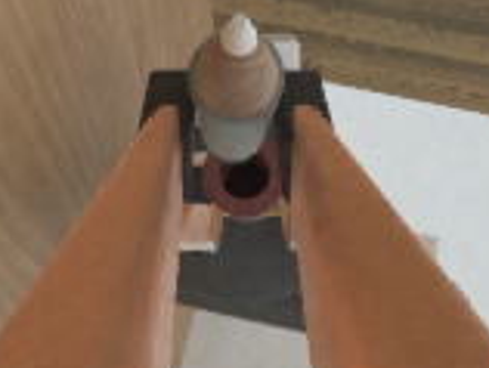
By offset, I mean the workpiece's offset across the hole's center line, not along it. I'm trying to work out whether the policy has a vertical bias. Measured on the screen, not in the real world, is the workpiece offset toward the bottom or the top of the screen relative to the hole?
Top
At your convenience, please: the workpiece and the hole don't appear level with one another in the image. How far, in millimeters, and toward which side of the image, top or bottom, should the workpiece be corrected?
Toward the bottom, 5.5 mm
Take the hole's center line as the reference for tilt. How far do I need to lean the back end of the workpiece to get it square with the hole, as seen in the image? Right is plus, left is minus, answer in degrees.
-3°
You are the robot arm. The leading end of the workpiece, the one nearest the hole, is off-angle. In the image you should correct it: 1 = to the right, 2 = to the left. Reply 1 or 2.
1
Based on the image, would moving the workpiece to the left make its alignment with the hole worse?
Yes
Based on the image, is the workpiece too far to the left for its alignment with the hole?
Yes
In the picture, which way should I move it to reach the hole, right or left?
right
